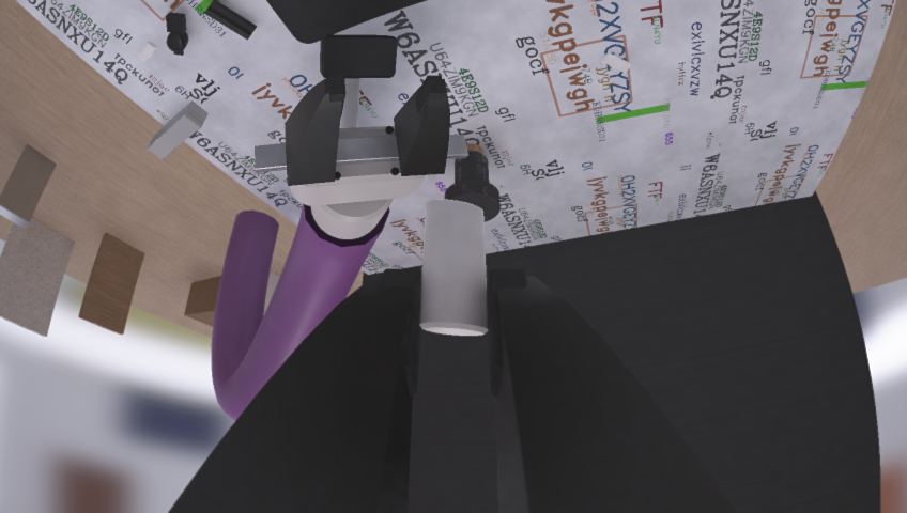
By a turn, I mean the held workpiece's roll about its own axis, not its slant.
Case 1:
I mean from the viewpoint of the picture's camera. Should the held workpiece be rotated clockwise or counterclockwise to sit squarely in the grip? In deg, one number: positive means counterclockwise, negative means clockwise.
13
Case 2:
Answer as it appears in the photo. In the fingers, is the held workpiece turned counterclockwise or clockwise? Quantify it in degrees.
Clockwise, 13 degrees
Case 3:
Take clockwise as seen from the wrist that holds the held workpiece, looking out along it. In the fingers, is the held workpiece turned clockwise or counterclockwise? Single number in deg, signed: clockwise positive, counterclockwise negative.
13
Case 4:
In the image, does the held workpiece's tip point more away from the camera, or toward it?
Away
